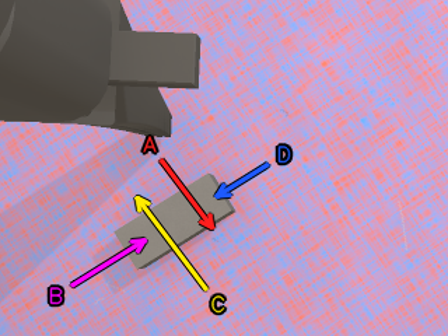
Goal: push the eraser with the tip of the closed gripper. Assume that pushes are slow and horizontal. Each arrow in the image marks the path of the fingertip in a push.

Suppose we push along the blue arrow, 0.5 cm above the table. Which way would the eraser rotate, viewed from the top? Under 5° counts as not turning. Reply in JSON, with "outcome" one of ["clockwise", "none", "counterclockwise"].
{"outcome": "none"}
